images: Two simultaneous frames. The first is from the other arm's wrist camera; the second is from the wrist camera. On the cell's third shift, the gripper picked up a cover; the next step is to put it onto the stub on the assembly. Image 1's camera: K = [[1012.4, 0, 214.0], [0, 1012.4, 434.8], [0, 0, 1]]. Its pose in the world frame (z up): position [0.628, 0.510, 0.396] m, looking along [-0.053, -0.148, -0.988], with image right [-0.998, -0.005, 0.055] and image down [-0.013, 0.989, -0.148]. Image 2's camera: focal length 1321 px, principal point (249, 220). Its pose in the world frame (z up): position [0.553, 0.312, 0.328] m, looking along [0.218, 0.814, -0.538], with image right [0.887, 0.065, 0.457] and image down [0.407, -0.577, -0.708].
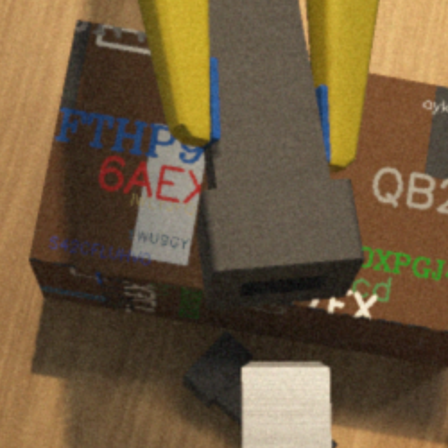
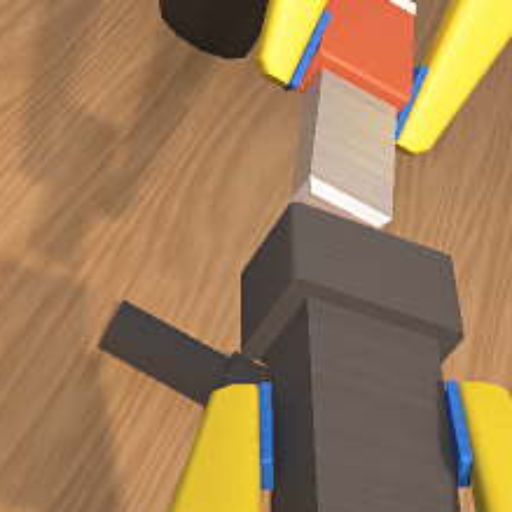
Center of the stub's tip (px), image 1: (284, 364)
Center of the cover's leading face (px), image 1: (283, 286)
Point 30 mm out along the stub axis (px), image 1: (281, 202)
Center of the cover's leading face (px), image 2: (345, 265)
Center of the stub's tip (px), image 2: (340, 216)
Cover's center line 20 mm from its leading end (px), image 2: (354, 376)
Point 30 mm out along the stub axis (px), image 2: (328, 360)
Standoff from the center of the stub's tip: 13.2 mm
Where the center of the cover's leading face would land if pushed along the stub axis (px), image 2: (350, 206)
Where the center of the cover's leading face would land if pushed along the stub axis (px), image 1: (284, 360)

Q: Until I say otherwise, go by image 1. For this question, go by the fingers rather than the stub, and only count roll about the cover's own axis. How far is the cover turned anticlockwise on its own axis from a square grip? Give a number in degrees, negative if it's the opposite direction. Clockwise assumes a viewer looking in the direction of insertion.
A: -27

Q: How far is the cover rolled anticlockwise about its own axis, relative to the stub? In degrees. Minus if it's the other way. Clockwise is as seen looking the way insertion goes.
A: 4

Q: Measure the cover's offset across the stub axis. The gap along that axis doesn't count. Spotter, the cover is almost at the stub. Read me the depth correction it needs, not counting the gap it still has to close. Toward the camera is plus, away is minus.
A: -2.5 mm

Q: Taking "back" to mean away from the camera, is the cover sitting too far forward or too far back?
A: too far forward

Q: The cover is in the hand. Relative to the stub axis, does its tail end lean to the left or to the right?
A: Left

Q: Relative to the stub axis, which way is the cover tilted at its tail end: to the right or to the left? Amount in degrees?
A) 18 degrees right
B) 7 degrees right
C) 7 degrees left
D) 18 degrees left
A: C

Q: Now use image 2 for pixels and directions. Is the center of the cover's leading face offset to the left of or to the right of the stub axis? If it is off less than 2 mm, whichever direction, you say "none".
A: none

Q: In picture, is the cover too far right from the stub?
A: Yes
